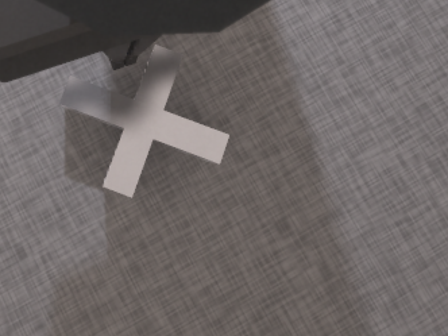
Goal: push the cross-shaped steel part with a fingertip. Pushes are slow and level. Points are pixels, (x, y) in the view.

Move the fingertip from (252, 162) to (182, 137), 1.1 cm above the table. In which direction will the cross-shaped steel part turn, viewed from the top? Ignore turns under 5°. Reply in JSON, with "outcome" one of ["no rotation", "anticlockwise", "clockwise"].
{"outcome": "no rotation"}
